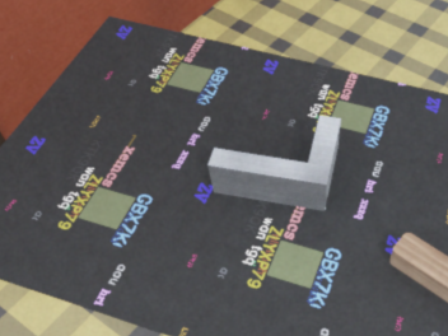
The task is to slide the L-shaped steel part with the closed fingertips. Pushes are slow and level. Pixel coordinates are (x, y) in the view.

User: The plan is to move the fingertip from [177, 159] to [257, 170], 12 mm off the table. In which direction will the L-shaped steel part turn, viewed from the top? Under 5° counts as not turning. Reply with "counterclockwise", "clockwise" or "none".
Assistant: none
